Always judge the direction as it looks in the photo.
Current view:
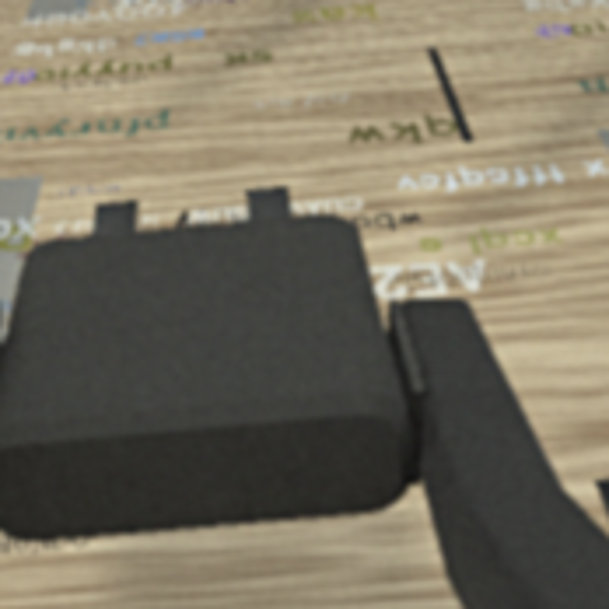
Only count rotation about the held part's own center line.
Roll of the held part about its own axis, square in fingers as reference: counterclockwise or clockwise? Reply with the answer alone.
counterclockwise
